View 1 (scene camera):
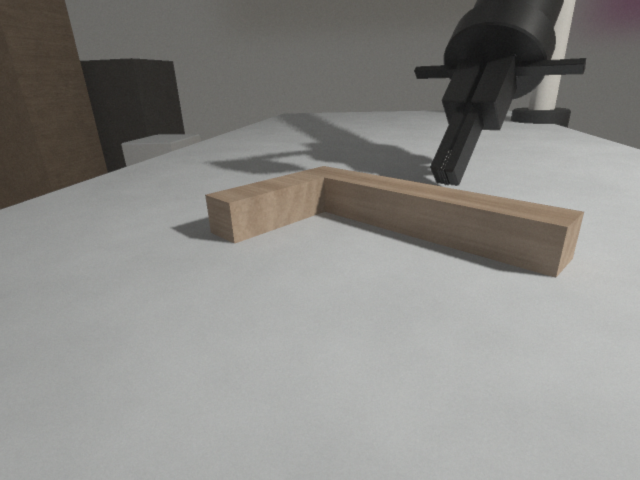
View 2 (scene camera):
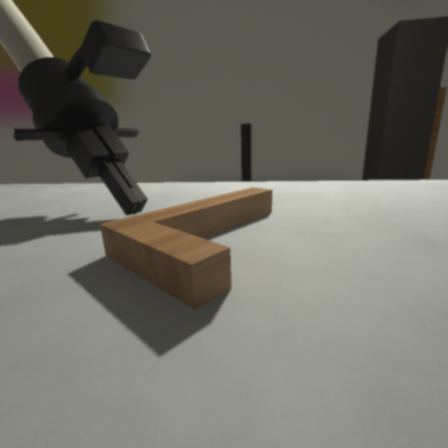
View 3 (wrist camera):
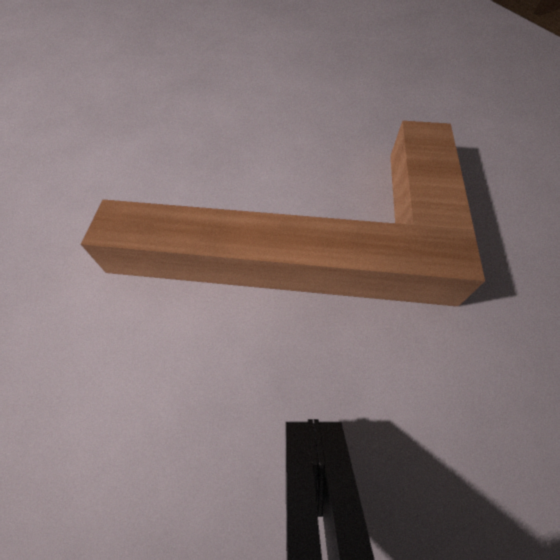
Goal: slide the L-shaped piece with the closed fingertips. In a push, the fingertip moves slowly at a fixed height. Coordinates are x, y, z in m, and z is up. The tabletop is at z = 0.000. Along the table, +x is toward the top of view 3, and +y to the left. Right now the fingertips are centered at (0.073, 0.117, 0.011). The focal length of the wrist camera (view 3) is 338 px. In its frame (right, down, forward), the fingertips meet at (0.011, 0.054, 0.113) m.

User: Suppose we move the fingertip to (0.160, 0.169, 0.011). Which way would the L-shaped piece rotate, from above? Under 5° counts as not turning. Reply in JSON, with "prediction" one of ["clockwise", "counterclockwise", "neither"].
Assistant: {"prediction": "clockwise"}
